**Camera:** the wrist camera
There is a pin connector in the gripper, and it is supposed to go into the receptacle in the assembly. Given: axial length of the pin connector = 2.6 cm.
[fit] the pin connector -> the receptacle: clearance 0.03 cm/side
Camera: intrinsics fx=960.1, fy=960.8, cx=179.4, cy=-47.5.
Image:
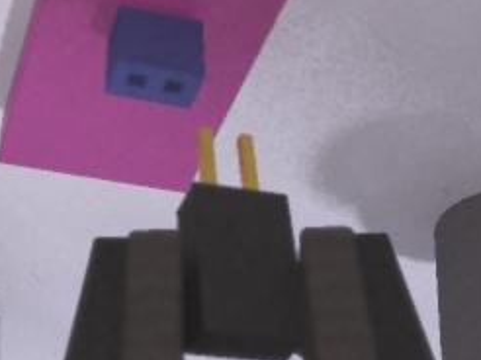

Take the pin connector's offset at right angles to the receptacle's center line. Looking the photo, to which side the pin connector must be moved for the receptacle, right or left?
Left
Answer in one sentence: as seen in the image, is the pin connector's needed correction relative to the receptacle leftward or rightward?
Its needed correction is leftward.
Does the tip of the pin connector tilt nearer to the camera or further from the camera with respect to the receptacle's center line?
nearer
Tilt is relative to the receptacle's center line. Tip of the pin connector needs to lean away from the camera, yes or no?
Yes
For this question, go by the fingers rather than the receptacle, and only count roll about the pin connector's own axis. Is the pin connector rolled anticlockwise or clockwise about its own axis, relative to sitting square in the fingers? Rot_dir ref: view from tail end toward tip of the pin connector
clockwise
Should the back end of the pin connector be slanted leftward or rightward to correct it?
It should be slanted leftward.
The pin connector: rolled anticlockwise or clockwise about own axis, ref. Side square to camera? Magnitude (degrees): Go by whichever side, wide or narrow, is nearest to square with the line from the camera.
23.1 degrees clockwise
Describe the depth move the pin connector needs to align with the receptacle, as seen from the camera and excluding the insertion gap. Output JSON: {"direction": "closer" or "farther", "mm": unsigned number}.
{"direction": "farther", "mm": 4}
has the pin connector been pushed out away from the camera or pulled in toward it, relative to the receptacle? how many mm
pulled in toward the camera, 4 mm
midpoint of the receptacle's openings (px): (154, 85)
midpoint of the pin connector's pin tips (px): (224, 134)
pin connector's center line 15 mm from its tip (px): (236, 248)
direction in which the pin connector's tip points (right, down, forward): [-0.05, -0.68, 0.73]
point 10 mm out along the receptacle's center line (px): (154, 147)
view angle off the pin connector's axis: 53.9 degrees
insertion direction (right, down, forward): [-0.02, -0.66, 0.75]
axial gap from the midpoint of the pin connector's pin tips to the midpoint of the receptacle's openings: 0.012 m
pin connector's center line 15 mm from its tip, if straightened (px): (231, 246)
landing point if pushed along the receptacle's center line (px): (219, 62)
